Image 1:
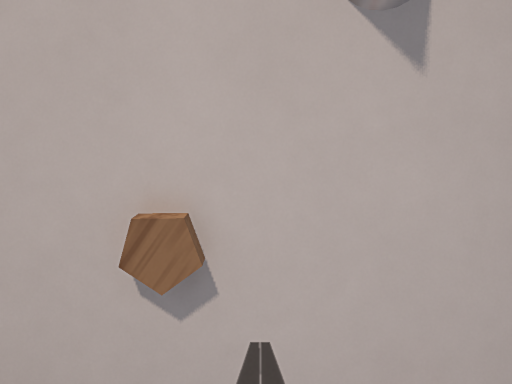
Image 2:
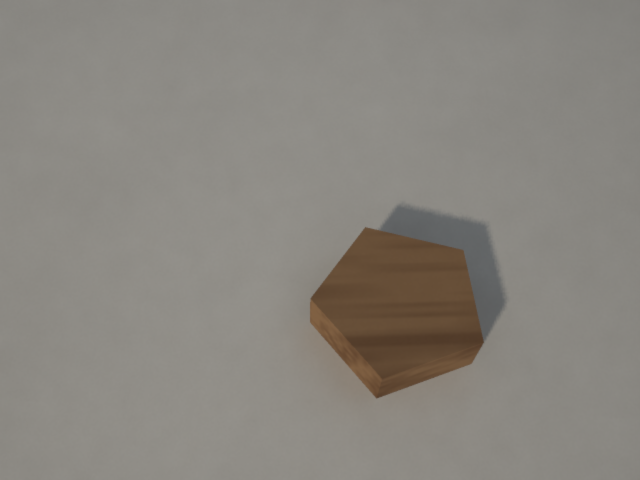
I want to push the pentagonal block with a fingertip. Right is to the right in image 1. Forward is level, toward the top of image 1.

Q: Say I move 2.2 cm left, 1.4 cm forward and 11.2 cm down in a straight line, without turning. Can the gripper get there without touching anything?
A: Yes.
